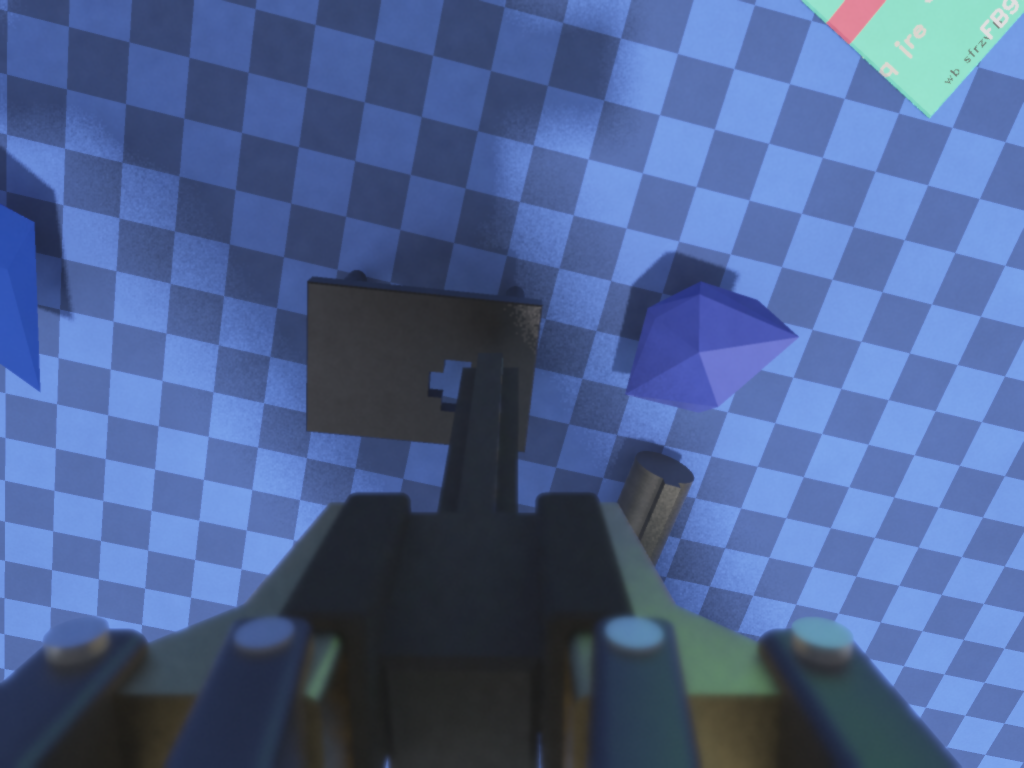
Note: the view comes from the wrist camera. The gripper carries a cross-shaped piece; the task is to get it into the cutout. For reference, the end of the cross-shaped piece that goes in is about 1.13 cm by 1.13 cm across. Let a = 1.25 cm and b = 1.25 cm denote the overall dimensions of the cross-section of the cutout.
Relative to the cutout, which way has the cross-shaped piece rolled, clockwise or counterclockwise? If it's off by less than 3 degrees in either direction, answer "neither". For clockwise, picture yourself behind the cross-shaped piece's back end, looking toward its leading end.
counterclockwise
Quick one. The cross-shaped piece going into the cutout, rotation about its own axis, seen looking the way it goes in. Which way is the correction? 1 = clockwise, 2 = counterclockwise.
1
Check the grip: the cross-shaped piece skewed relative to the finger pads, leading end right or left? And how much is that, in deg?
right, 1 degree
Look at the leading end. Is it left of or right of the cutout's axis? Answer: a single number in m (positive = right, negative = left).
+0.0072
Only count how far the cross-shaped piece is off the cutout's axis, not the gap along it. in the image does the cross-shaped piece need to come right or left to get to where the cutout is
left
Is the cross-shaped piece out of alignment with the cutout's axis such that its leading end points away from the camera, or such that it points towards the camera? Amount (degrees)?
towards, 4 degrees
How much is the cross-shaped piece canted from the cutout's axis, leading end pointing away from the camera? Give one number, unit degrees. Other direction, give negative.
-4
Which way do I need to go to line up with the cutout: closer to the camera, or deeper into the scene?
Deeper into the scene.
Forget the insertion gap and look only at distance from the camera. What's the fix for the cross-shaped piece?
Move it away from the camera.
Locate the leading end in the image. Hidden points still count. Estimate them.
(490, 377)
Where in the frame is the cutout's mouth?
(455, 386)
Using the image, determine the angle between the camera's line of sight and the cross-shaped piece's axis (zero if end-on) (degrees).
24 degrees
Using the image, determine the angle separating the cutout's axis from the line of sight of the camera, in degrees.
21 degrees
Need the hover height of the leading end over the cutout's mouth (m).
0.0152 m
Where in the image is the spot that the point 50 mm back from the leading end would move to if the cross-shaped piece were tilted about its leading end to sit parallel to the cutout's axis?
(480, 497)
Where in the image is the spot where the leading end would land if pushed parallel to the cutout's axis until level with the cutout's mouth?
(492, 353)
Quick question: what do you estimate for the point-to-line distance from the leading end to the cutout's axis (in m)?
0.0117 m
